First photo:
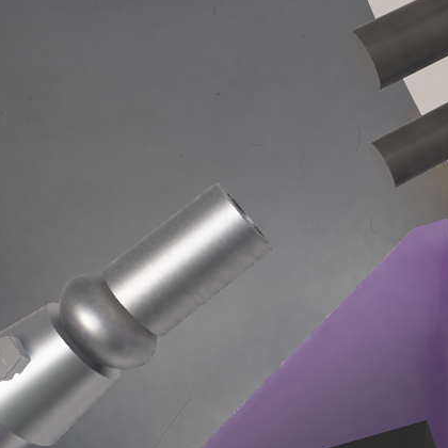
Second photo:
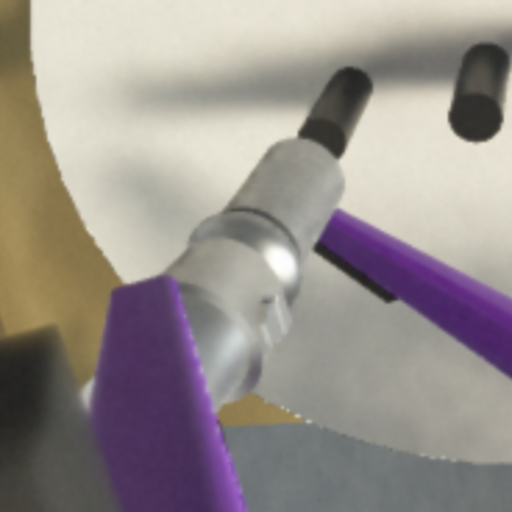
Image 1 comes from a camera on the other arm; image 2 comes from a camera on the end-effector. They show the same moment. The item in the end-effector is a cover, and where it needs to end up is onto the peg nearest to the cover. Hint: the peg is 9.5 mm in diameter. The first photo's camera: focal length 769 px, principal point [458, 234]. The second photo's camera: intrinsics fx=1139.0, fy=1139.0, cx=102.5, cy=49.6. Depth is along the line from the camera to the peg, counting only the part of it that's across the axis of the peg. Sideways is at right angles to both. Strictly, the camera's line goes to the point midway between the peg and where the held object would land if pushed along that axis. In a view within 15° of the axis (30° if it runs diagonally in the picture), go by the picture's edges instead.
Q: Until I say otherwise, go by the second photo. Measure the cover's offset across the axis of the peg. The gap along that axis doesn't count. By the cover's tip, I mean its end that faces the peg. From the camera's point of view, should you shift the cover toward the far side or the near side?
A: The far side

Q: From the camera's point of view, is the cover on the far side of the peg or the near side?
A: The near side

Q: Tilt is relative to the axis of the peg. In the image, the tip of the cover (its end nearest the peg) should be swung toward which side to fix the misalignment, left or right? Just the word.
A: left

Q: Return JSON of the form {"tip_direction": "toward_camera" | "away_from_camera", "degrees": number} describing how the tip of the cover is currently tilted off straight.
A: {"tip_direction": "toward_camera", "degrees": 11}
